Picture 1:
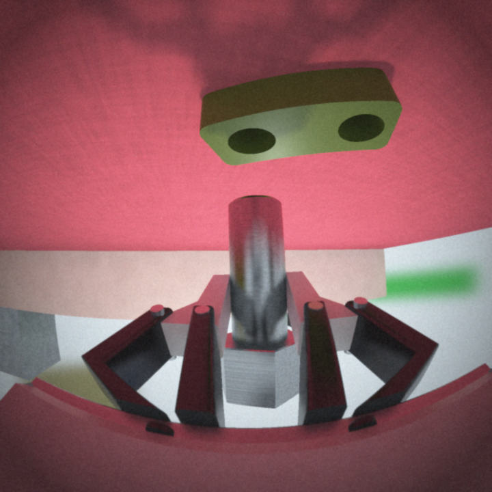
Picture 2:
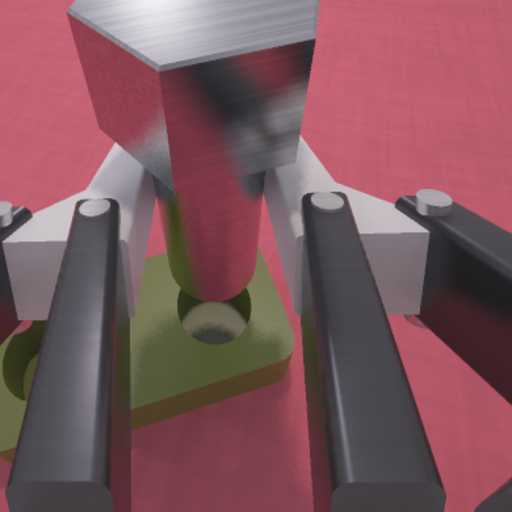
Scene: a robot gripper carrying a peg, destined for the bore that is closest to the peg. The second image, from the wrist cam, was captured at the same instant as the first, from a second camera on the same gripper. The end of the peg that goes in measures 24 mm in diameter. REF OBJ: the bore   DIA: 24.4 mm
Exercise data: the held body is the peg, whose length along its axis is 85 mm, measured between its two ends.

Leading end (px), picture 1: (254, 203)
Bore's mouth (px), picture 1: (251, 142)
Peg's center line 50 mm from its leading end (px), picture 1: (259, 316)
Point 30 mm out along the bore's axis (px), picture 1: (254, 196)
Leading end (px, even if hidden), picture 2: (212, 258)
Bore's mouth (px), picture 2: (213, 303)
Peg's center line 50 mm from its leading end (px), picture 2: (207, 138)
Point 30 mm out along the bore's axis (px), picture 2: (211, 259)
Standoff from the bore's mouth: 34 mm
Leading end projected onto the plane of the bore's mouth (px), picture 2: (214, 307)
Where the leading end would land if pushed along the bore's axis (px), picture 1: (251, 140)
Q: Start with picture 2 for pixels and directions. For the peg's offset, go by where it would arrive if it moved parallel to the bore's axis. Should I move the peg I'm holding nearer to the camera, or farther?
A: I should move it farther.
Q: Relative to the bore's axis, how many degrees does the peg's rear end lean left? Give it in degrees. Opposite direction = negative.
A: 0
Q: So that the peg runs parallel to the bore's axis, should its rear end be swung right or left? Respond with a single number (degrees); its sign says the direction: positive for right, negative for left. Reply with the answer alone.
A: 0
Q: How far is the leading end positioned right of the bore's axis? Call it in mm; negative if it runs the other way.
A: 0
